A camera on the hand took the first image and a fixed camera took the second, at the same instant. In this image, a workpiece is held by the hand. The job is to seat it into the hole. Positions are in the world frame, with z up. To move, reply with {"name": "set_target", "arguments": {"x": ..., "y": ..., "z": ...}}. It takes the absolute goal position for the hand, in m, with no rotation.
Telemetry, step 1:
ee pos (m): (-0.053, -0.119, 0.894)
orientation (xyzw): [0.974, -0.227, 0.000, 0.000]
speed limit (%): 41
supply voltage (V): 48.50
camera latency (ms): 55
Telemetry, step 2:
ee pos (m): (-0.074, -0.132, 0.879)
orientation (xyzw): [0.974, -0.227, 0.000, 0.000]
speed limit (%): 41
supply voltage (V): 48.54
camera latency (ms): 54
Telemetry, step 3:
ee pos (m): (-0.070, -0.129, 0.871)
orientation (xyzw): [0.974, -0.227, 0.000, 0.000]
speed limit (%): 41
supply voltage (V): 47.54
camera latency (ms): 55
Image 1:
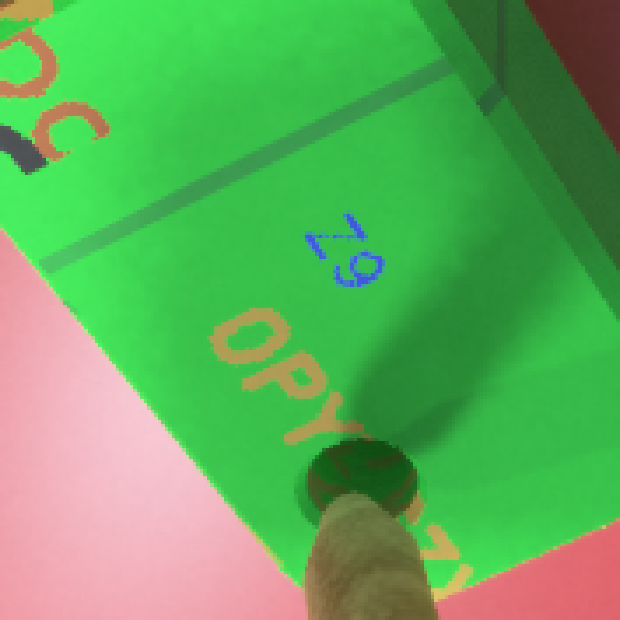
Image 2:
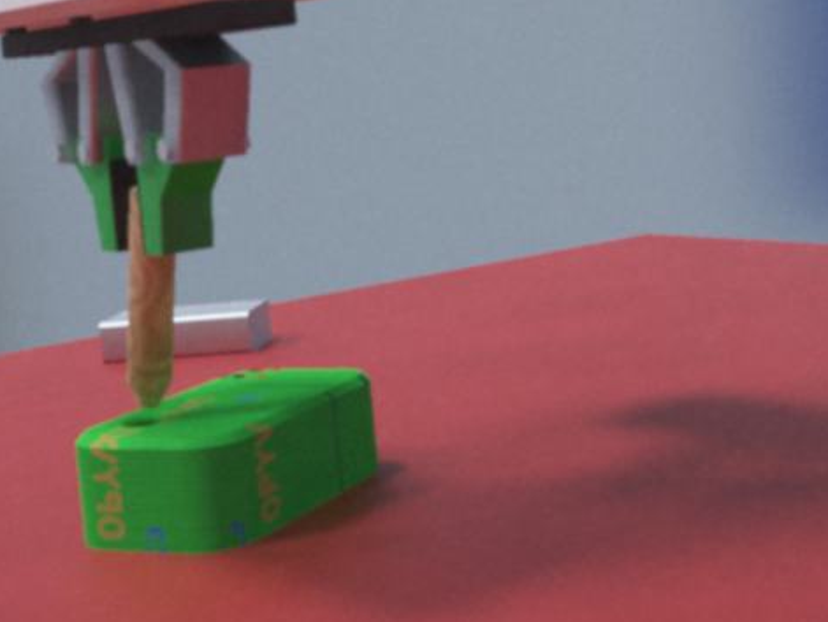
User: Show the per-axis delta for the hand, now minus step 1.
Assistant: (-0.017, -0.010, -0.023)
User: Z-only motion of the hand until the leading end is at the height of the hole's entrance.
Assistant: {"name": "set_target", "arguments": {"x": -0.070, "y": -0.129, "z": 0.867}}
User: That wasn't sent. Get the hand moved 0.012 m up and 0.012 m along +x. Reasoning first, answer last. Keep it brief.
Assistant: Now at (-0.070, -0.129, 0.871)
Move by (0.012, 0.000, 0.012)
x: -0.070 + 0.012 = -0.058
y: -0.129 + 0.000 = -0.129
z: 0.871 + 0.012 = 0.883
Final answer: {"name": "set_target", "arguments": {"x": -0.058, "y": -0.129, "z": 0.883}}
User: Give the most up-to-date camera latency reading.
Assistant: 55 ms
